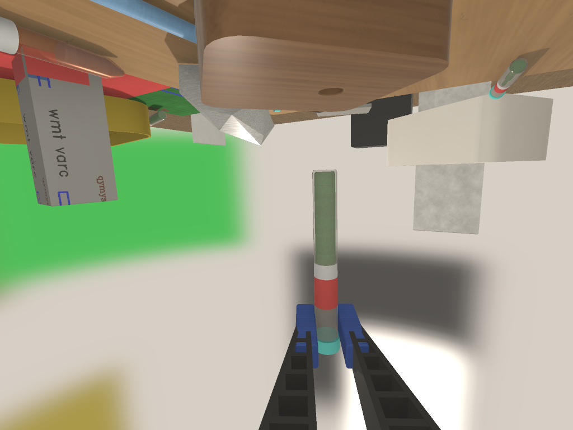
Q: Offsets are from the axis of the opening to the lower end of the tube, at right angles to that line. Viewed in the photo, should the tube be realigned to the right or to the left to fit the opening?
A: Right
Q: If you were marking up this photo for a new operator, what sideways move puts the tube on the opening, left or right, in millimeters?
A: Right, 3.1 mm
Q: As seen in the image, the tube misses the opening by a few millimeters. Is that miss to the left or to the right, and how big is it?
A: To the left, 3.1 mm
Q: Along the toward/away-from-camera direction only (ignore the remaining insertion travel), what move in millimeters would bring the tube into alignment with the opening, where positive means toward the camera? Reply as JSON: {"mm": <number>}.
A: {"mm": -13.2}
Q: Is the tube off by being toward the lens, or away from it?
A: Toward the lens, 13.2 mm.
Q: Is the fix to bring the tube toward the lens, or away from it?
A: Away from the lens, 13.2 mm.
